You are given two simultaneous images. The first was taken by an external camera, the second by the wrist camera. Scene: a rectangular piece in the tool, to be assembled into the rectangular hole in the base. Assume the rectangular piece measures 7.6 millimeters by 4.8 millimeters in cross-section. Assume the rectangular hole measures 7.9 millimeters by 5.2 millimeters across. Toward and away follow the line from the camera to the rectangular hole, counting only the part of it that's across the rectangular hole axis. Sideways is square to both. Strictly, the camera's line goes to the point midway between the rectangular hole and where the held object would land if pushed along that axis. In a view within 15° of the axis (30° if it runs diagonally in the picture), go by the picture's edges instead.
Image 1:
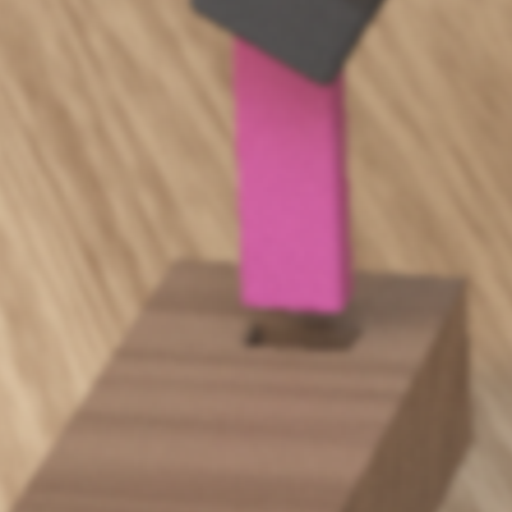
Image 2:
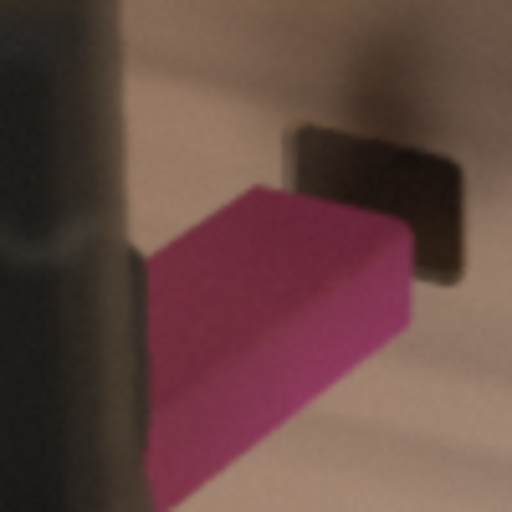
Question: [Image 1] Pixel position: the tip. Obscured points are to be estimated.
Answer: (297, 298)

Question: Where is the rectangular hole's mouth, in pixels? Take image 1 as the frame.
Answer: (301, 335)

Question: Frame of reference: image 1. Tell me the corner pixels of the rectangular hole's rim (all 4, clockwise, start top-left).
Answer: (256, 319), (361, 327), (347, 351), (241, 344)

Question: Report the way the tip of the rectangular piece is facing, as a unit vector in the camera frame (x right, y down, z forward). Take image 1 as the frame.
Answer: [0.08, 0.97, 0.21]

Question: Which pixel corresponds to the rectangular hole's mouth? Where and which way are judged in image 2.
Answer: (373, 202)

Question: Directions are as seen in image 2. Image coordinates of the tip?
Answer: (331, 255)

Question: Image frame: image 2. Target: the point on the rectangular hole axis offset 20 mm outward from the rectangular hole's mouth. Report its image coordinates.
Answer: (90, 405)

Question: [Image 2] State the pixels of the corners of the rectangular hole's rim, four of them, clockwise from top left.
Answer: (289, 123), (459, 164), (458, 282), (290, 238)

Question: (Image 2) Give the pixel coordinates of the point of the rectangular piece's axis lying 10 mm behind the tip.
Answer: (193, 355)

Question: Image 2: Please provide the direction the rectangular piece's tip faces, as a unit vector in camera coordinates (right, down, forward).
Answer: [0.50, -0.33, 0.80]

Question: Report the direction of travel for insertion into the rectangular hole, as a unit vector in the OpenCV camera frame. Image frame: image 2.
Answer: [0.50, -0.34, 0.80]

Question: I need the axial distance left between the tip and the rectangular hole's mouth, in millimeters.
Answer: 3.4

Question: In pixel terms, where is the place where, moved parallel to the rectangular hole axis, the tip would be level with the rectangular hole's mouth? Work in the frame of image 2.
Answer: (374, 224)

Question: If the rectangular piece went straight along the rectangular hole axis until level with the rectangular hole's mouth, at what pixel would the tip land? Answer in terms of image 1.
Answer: (299, 340)

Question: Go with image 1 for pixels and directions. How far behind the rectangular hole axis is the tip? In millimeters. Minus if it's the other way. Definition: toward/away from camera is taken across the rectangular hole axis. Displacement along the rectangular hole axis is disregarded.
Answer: -1.0

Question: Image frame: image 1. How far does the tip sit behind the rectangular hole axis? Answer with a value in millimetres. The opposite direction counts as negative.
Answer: -1.0
